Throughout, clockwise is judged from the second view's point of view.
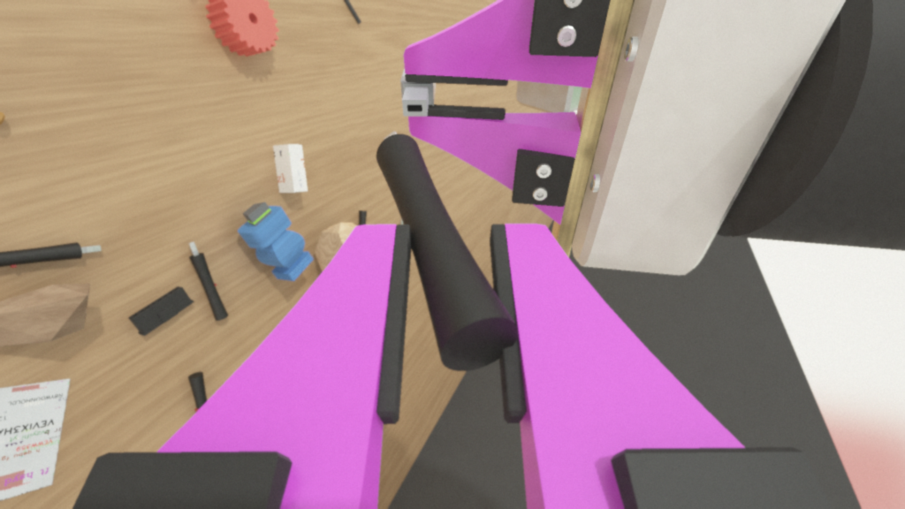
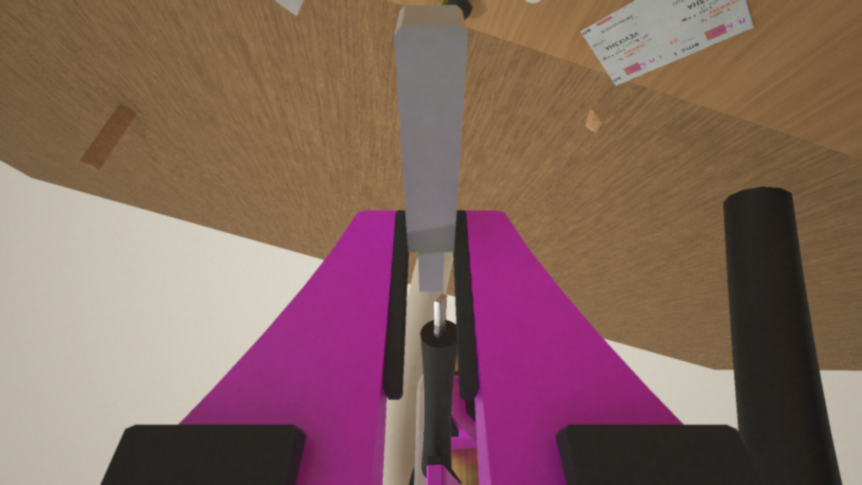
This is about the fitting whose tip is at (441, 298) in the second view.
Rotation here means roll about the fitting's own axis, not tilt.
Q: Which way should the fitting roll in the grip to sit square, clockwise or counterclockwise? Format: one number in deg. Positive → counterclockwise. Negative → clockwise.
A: +30
